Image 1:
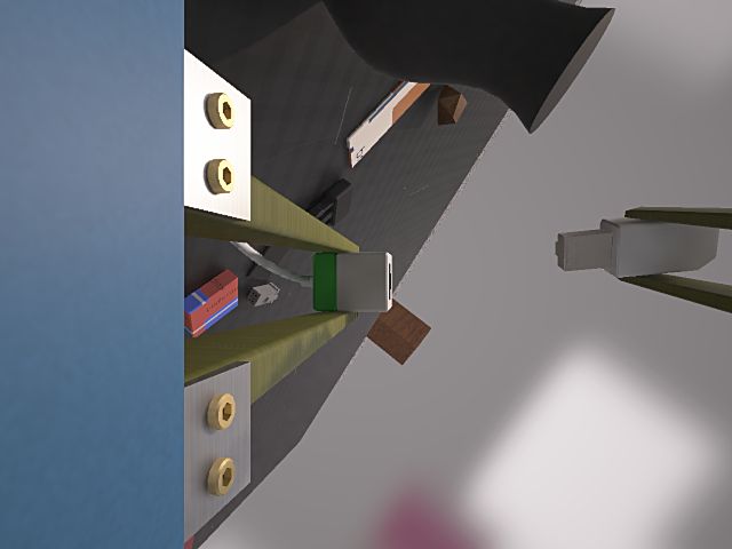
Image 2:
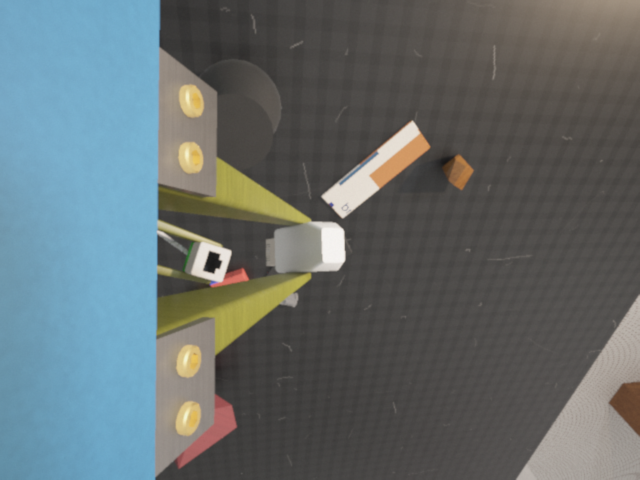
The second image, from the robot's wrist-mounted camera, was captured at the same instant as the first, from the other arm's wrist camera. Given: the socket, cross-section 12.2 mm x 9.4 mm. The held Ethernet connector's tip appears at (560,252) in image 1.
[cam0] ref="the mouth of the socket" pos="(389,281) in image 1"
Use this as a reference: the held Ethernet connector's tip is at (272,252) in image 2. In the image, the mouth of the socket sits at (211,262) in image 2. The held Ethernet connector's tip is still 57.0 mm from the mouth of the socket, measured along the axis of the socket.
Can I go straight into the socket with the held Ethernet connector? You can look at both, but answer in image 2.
No. Tilt the held Ethernet connector's rear end 5.0° down in the image and 2.4° towards the camera, pivoting on its tip. Roll it 17.5° clockwise, as seen from its rear end. Shift the held Ethernet connector 8.1 mm down in the image and 10.6 mm towards the camera. Then slide it straight in.
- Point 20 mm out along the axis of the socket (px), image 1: (450,281)
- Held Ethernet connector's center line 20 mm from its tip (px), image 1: (623,246)
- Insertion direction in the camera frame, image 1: [-0.99, 0.00, 0.13]
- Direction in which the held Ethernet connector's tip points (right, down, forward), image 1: [-0.99, 0.09, 0.11]
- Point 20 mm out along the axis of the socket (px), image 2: (222,264)
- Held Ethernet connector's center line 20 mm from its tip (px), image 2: (295,250)
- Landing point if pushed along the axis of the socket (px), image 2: (231,250)
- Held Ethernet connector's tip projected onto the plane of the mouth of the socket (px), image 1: (391,253)
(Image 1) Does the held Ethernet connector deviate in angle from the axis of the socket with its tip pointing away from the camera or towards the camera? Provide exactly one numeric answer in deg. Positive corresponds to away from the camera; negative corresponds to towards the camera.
-1.5
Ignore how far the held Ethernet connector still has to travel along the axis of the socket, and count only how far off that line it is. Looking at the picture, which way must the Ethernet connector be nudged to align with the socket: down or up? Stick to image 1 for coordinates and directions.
Down
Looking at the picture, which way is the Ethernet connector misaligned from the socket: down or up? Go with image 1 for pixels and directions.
Up
